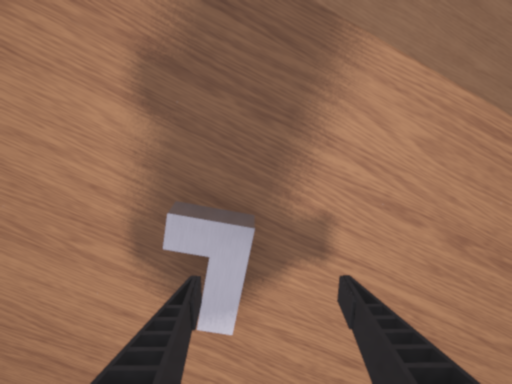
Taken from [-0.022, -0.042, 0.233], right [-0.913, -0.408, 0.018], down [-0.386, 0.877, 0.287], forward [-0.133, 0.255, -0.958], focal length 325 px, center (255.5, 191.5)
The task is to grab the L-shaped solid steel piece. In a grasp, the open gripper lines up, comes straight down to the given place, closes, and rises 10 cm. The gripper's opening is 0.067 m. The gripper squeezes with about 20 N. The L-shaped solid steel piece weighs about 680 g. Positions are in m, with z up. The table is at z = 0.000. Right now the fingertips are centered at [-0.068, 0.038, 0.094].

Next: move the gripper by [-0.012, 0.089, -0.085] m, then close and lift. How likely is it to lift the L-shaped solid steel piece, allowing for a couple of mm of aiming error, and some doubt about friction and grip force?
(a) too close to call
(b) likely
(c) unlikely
a

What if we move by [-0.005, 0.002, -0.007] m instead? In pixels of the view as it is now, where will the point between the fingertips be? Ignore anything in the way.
[276, 286]

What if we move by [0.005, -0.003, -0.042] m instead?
[259, 242]

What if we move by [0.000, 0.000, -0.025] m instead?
[267, 263]

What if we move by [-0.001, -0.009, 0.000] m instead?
[279, 274]

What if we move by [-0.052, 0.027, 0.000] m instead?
[337, 362]

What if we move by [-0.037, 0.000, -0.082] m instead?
[308, 242]

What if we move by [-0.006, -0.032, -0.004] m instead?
[308, 235]
